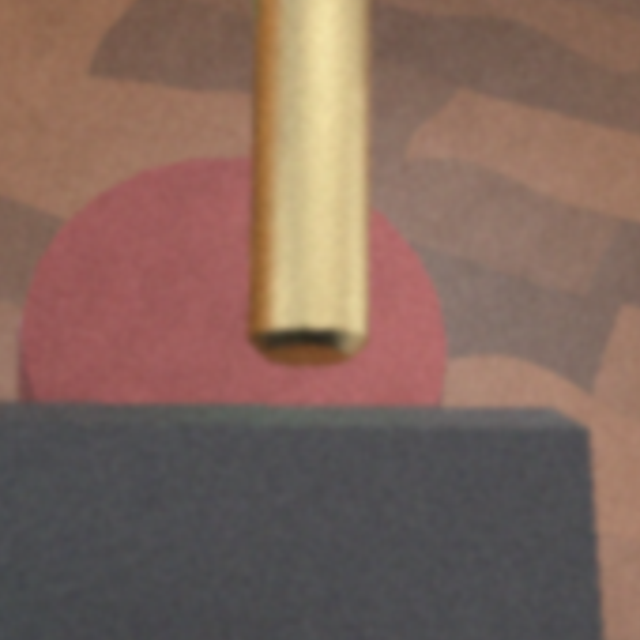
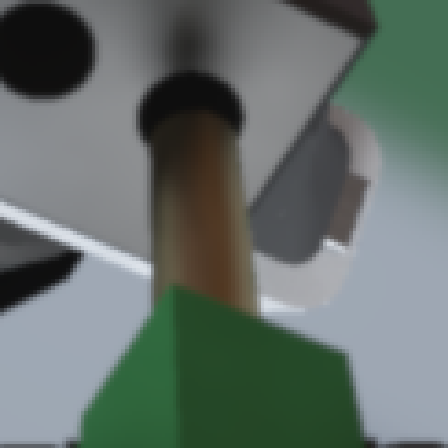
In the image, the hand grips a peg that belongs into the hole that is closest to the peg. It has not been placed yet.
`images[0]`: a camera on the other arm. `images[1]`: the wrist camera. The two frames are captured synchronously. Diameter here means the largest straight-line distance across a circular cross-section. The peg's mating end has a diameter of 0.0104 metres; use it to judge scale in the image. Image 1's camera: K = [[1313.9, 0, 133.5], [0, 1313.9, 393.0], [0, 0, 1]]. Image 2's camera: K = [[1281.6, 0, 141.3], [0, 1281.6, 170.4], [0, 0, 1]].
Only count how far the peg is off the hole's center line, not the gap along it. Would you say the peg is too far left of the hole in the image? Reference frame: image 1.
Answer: Yes

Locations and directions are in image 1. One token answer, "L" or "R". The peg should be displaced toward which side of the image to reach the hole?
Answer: R

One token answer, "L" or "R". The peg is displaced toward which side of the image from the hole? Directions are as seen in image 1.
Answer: L

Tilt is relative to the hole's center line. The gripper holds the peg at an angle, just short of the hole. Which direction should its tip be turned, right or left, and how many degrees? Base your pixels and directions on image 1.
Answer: Right, 1.6 degrees

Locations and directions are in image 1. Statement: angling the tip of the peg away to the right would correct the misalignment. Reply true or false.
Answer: true

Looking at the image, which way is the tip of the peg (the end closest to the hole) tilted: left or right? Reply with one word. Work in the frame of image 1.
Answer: left

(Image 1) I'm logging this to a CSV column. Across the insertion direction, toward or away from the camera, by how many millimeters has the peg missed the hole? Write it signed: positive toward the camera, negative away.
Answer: -2

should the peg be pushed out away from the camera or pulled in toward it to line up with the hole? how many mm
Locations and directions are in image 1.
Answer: pulled in toward the camera, 2 mm

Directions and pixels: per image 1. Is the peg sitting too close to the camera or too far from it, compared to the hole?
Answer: Too far
